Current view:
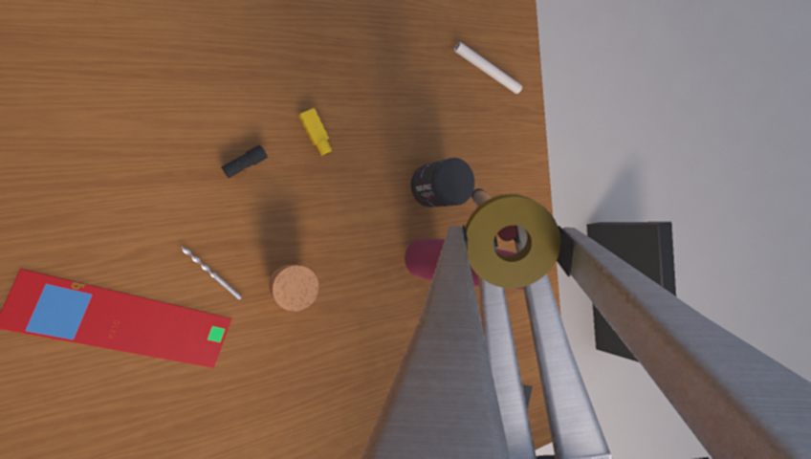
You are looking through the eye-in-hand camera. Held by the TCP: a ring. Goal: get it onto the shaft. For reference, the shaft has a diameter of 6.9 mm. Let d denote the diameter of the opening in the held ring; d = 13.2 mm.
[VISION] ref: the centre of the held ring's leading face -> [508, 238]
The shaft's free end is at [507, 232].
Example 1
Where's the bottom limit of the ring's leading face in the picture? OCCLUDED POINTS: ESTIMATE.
[506, 280]

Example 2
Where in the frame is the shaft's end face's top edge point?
[507, 223]

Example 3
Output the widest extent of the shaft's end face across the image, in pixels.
19 px

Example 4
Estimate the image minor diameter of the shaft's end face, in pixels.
18 px

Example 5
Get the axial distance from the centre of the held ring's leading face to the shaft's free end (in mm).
3.1 mm

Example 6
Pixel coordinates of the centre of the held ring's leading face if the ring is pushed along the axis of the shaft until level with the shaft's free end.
[507, 236]

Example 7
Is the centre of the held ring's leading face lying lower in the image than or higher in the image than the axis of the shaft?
Lower

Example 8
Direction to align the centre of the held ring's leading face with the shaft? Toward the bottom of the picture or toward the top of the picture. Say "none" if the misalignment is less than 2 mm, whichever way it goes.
none
